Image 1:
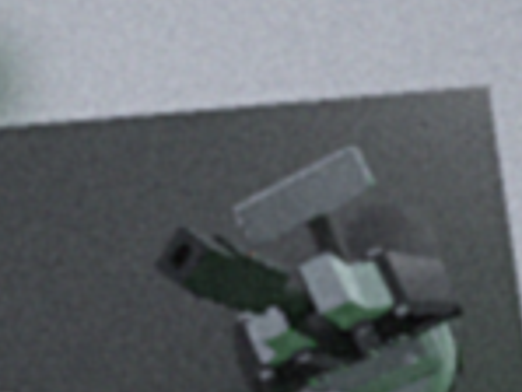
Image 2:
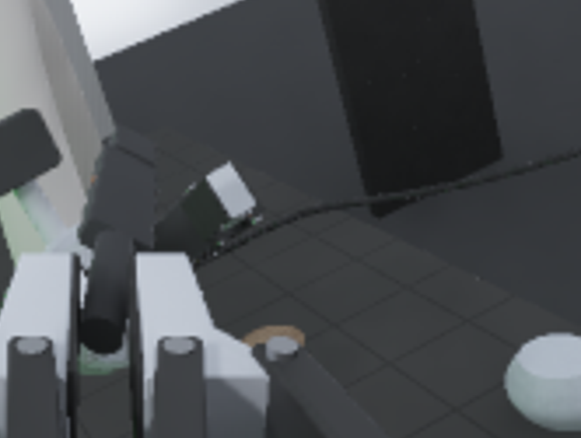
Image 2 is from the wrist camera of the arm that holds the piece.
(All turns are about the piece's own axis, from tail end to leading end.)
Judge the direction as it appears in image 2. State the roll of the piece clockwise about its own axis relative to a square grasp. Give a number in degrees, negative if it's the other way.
27.7
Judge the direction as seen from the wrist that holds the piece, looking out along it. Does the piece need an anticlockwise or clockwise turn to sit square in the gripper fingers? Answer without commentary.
anticlockwise
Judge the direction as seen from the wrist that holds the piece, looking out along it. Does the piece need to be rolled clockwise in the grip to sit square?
no
